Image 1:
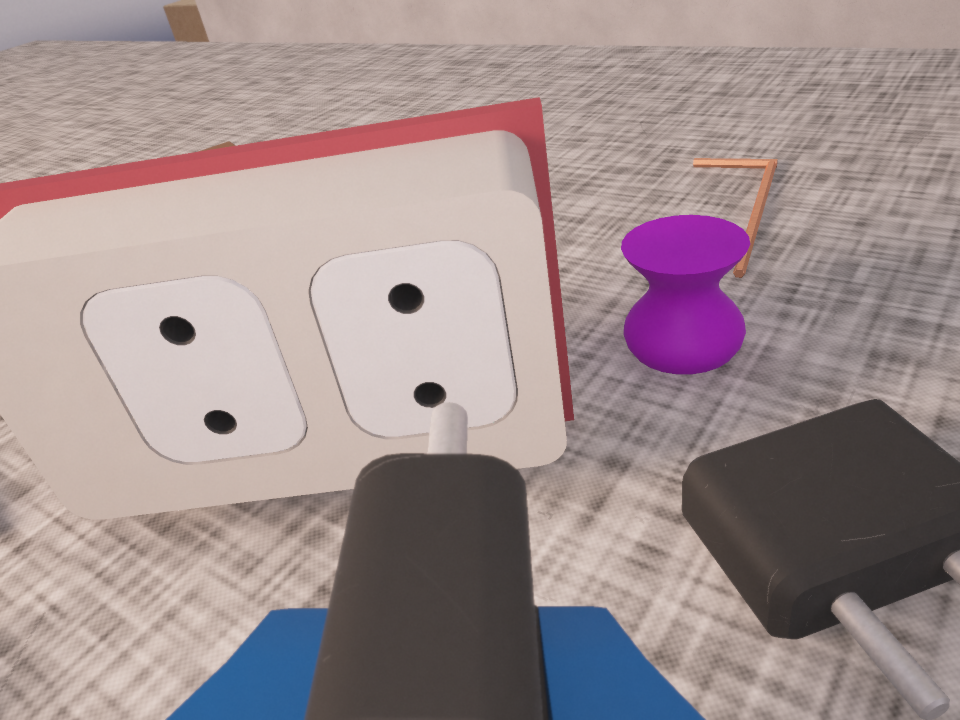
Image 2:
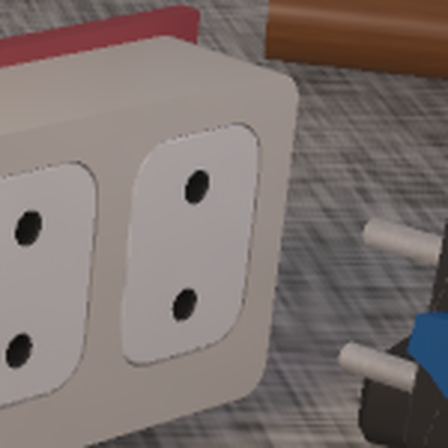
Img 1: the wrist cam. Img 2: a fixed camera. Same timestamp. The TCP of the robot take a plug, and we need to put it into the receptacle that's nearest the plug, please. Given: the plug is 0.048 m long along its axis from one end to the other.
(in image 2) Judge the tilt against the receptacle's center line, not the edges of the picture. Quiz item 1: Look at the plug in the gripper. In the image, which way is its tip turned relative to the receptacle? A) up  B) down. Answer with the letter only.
B

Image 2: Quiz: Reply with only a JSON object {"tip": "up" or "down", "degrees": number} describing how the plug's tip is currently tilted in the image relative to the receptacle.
{"tip": "down", "degrees": 3}

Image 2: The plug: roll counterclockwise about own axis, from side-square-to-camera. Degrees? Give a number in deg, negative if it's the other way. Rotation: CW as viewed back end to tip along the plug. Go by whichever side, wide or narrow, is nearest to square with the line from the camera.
12

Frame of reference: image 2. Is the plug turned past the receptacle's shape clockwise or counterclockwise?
clockwise

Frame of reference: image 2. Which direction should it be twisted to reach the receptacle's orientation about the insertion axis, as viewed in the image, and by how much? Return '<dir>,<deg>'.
counterclockwise,9

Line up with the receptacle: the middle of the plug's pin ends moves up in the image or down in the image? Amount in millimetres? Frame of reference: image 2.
down, 2.5 mm

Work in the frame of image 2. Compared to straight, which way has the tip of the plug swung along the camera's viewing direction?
Away from the camera

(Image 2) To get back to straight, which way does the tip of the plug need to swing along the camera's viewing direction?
Toward the camera

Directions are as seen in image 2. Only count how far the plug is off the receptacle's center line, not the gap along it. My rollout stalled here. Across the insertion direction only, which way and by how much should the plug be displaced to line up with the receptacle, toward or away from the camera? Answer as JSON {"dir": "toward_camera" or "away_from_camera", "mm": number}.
{"dir": "toward_camera", "mm": 5.1}
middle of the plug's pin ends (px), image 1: [450, 474]
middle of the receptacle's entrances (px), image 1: [418, 349]
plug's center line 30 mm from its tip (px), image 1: [438, 688]
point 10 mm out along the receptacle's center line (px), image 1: [415, 387]
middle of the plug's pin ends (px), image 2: [358, 293]
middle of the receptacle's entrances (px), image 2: [190, 246]
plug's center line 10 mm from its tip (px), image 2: [408, 309]
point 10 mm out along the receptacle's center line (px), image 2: [237, 265]
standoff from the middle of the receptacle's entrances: 29.5 mm
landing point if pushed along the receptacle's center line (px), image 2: [215, 239]
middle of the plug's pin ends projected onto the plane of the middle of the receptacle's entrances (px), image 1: [453, 343]
